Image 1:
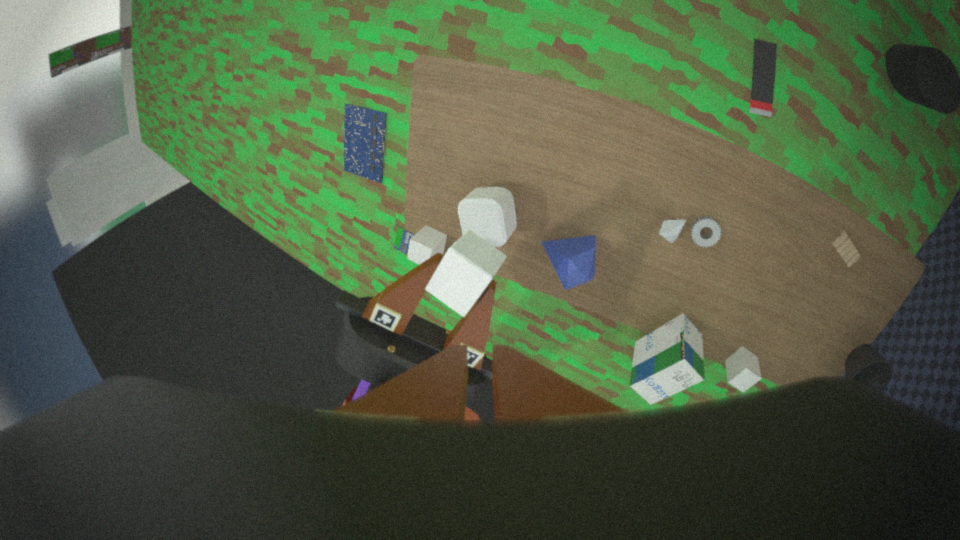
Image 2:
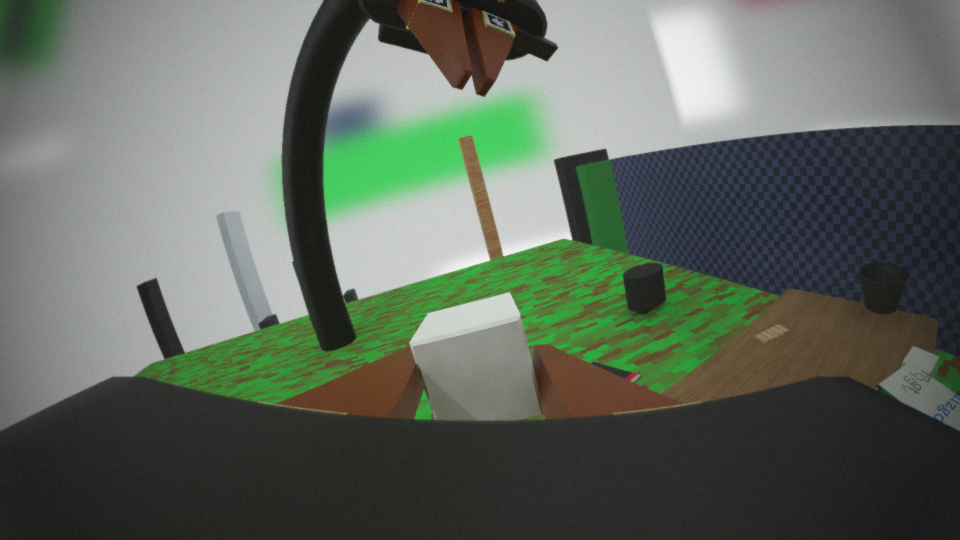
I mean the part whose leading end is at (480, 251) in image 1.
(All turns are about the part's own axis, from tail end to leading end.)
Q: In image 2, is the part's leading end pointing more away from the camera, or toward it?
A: away
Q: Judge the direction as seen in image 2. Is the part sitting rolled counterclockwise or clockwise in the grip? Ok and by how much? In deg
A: counterclockwise, 15°
